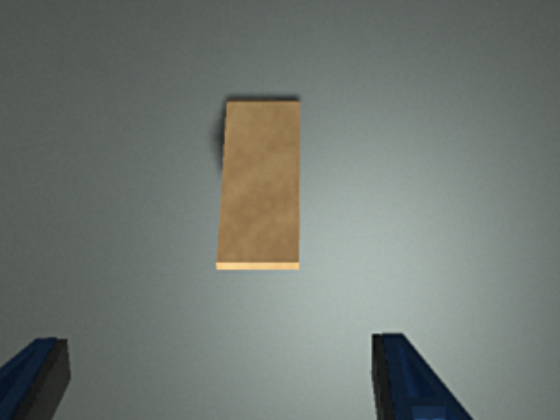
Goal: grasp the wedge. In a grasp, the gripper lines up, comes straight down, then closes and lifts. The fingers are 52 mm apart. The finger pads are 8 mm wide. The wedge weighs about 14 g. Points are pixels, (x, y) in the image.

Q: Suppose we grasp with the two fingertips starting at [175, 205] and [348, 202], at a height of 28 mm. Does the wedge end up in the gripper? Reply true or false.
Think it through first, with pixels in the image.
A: Way in: clear.
The fingers overlap it by 9 mm from their tips.
Width at the pads: 22 mm
Once gripped, the pads press on it head-on.
Weight: about 14 g
Center of mass: [262, 188], 1 mm horizontally from the middle of where it's gripped
The pads can hold that.
Answer: true
